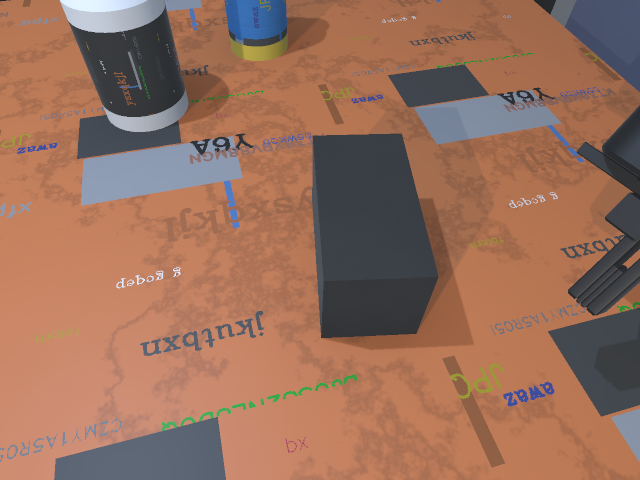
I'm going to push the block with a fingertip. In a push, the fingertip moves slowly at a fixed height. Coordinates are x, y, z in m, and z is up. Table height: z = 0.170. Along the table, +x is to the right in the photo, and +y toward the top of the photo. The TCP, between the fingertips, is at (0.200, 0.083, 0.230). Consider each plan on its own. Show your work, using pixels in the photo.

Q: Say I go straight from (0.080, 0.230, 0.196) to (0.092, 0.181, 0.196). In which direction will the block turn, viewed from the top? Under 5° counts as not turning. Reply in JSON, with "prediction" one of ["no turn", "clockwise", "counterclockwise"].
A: Center of mass: (363, 231)
Path: (328, 149) to (347, 198)
The line of the push goes through the center of mass.
That leaves almost no lever to turn it.
Answer: {"prediction": "no turn"}

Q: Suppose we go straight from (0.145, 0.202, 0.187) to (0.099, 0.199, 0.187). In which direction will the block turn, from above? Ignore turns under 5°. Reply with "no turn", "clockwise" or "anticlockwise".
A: Center of mass: (363, 231)
Path: (421, 185) to (354, 187)
Looking along the push, its line passes 0.050 m right of the center of mass.
Pushing on the right turns it counterclockwise.
Answer: anticlockwise

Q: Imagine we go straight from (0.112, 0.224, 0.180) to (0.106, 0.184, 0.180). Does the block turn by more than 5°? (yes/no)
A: Center of mass: (363, 231)
Path: (371, 170) to (365, 210)
The line of the push goes through the center of mass.
That leaves almost no lever to turn it.
Answer: no
